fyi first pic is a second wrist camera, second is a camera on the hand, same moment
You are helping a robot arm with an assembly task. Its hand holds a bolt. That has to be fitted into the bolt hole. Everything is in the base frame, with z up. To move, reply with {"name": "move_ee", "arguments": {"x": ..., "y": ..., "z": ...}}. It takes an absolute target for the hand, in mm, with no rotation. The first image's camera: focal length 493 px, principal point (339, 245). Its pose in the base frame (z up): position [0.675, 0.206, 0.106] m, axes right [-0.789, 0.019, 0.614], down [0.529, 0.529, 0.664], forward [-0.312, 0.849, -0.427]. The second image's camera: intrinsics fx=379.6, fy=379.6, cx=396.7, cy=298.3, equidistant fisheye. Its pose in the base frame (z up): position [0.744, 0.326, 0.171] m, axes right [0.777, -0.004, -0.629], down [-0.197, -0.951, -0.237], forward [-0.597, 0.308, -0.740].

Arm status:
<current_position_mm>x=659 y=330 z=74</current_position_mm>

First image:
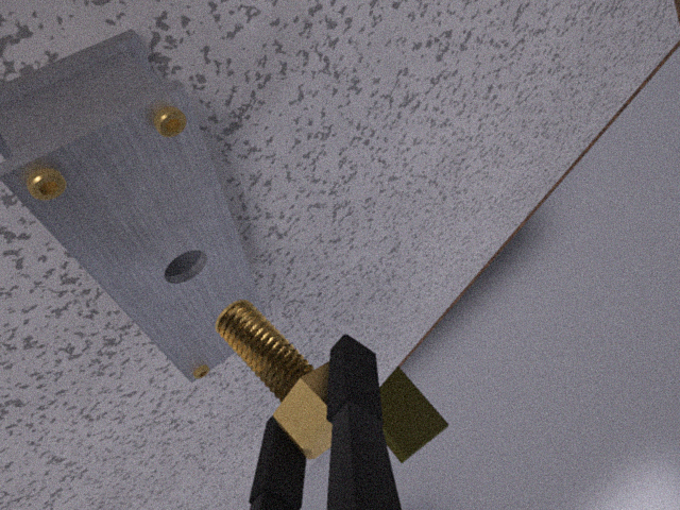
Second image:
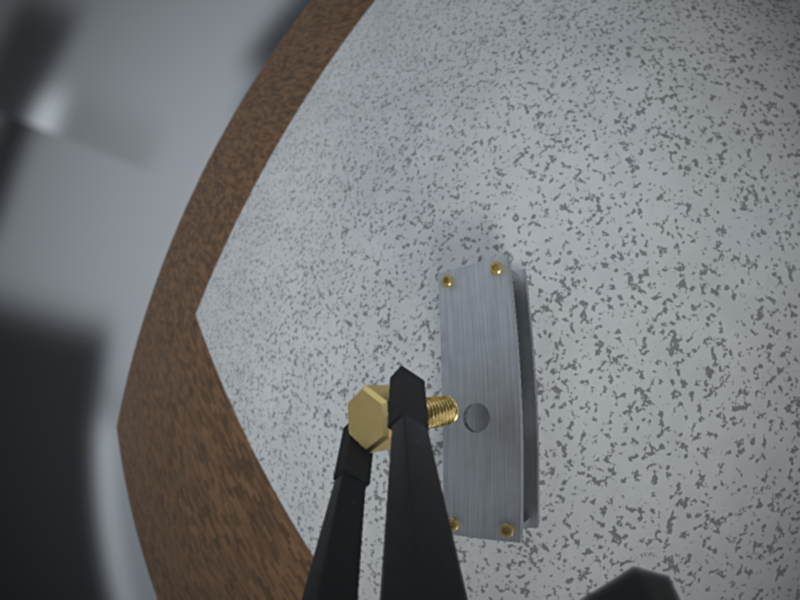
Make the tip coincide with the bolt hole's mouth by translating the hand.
{"name": "move_ee", "arguments": {"x": 662, "y": 327, "z": 55}}
